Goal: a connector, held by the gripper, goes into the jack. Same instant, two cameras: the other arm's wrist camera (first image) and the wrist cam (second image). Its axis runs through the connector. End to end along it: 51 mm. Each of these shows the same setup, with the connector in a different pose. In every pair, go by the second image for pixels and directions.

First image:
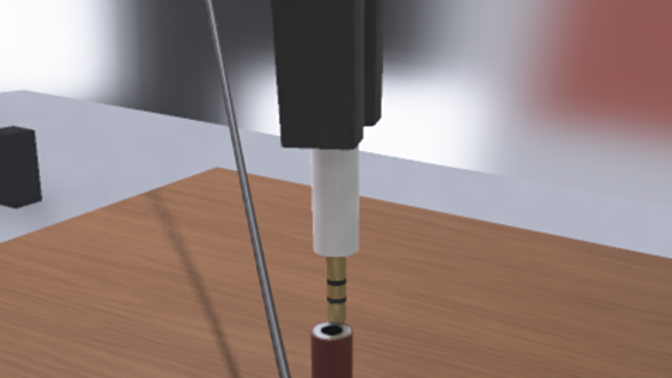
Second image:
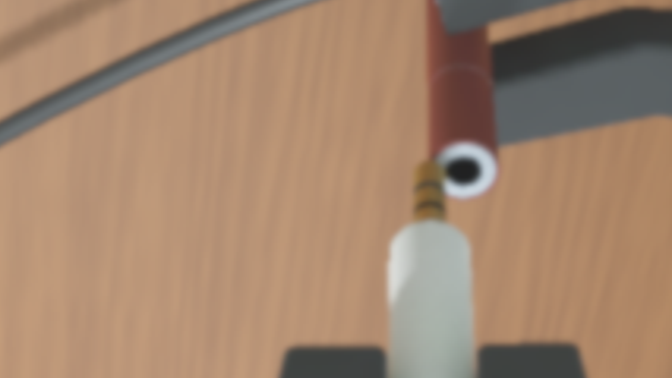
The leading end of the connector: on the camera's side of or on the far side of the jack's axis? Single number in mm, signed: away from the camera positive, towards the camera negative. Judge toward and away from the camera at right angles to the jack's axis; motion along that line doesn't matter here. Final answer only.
-0.3
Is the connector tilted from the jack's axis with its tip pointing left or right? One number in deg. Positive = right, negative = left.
0
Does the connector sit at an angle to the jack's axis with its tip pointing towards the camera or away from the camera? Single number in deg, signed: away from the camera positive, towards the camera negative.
-1
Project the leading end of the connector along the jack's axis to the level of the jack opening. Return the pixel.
[429, 170]

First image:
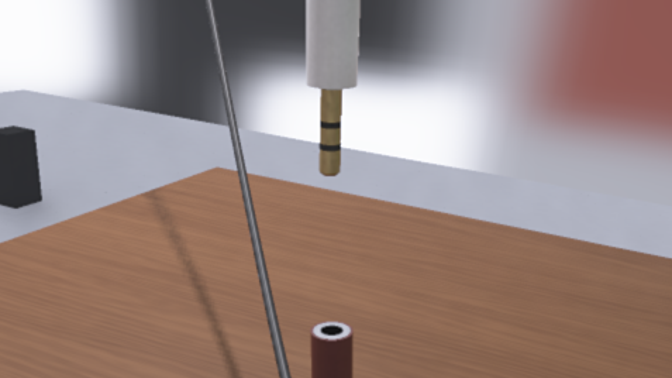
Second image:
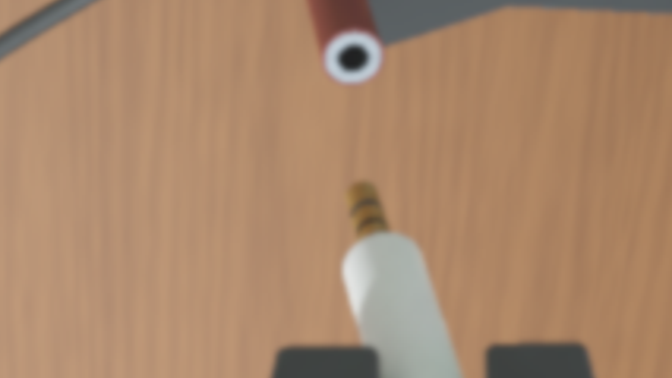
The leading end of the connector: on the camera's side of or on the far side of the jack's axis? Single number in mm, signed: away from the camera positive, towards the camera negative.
0.5
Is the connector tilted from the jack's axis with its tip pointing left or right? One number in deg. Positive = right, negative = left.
-1
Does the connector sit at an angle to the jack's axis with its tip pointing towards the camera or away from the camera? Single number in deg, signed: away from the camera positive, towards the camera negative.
2
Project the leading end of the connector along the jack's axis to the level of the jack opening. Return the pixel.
[329, 67]

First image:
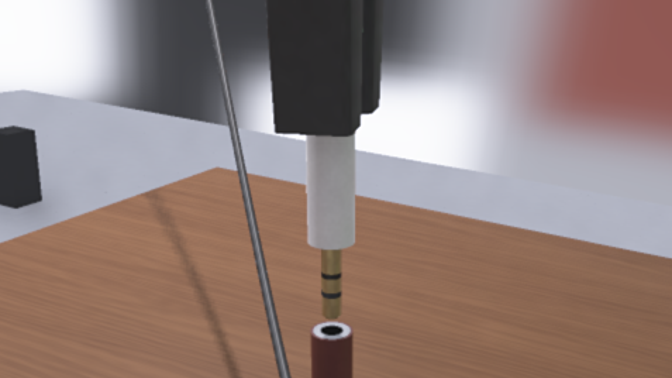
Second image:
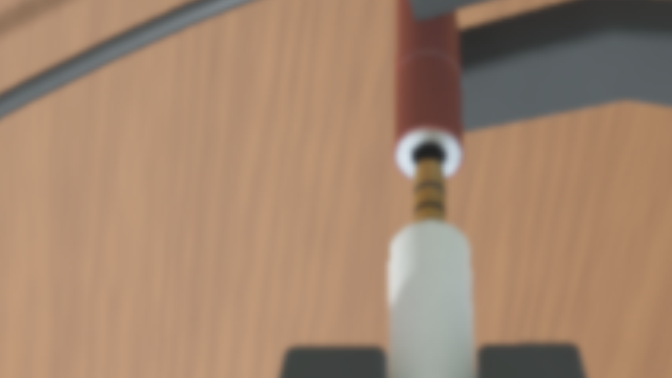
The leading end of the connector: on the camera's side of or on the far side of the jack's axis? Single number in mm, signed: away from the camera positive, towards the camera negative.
0.0
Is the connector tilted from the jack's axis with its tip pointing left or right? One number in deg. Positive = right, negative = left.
0
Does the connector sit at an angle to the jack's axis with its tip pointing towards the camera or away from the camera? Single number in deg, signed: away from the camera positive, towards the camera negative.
0
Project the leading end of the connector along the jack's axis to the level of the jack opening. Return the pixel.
[428, 155]

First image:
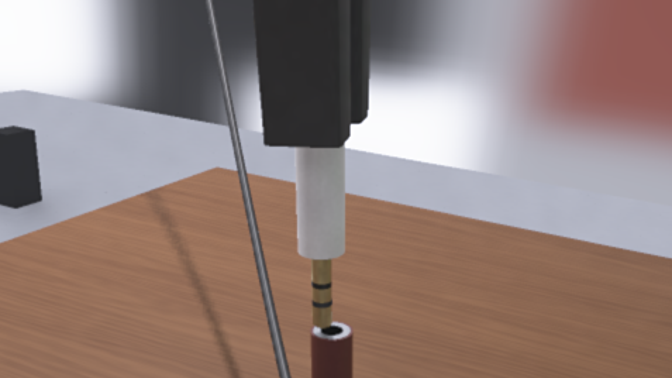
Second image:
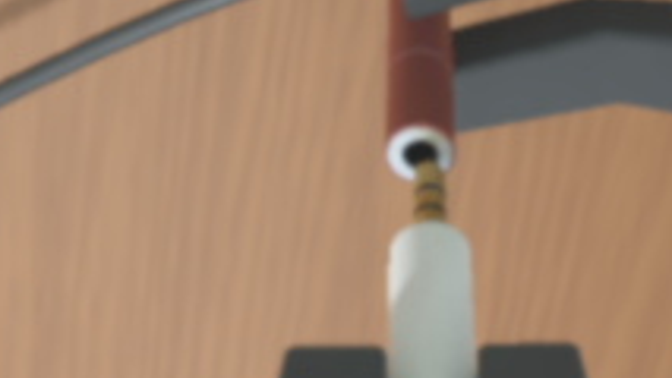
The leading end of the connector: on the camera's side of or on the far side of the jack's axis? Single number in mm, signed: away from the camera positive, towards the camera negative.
1.5
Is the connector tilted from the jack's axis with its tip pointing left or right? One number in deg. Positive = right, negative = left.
0
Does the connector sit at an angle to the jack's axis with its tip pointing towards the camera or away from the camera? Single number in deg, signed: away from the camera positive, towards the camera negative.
0
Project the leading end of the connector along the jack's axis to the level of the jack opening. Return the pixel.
[428, 165]

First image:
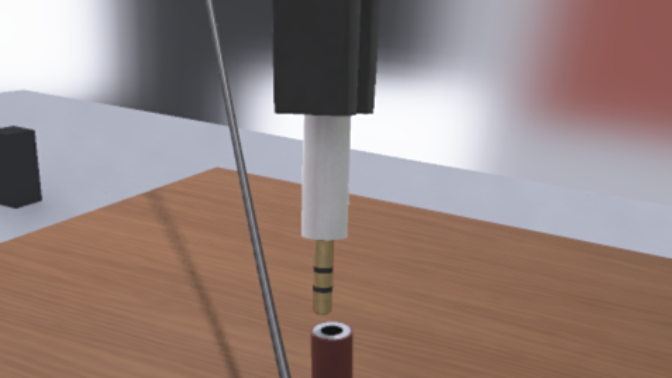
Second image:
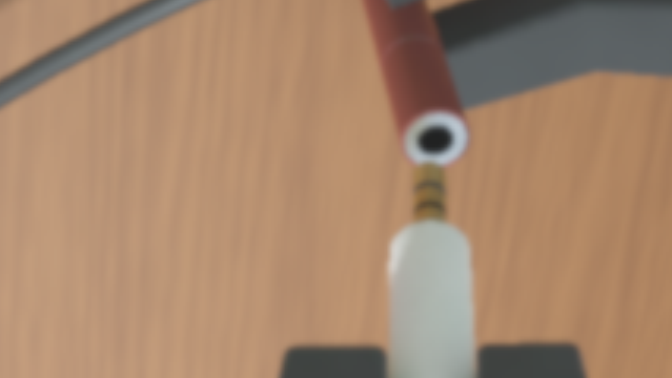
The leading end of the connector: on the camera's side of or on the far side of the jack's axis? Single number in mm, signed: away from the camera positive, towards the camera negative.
1.7
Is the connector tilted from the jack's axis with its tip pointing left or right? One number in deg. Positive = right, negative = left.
9
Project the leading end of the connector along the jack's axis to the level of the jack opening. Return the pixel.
[425, 156]
